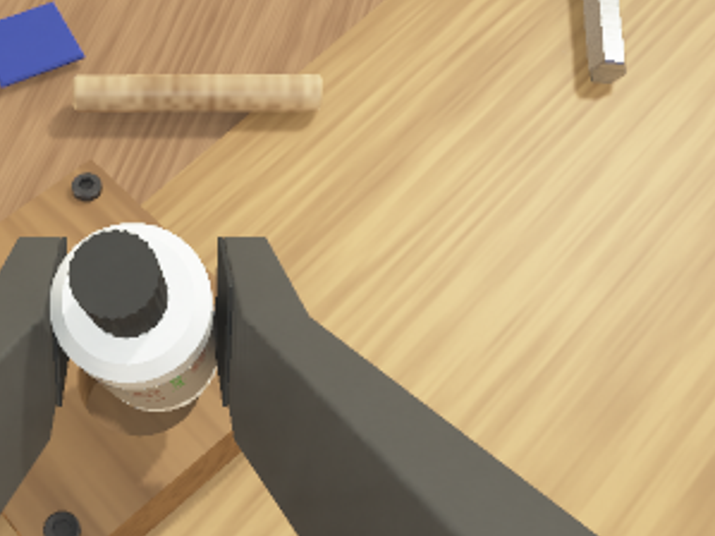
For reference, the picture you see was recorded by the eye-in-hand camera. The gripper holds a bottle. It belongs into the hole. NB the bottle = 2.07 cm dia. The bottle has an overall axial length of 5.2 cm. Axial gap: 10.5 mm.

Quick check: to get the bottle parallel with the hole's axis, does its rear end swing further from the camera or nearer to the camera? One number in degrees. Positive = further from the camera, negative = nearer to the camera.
15
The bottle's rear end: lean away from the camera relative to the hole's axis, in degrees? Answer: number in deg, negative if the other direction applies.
-15
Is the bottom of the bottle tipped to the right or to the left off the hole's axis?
right
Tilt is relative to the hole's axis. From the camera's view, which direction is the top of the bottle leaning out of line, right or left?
Left
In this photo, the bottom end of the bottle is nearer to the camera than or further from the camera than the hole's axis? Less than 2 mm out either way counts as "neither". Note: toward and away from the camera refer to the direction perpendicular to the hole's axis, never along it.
neither
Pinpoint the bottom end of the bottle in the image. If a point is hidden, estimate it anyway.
(158,351)
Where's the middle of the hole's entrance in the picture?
(140,376)
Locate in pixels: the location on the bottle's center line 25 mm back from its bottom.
(141,322)
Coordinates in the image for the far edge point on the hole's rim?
(136,320)
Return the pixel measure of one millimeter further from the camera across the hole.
5.1
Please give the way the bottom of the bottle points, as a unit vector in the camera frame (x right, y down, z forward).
[0.11, 0.22, 0.97]
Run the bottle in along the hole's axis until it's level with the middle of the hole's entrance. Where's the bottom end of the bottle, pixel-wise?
(159,376)
